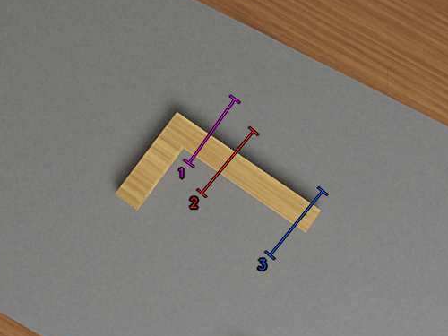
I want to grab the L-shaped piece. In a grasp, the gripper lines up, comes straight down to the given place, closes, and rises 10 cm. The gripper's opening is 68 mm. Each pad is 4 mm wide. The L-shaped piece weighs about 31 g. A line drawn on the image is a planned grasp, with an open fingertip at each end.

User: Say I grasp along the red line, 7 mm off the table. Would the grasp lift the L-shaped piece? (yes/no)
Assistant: yes
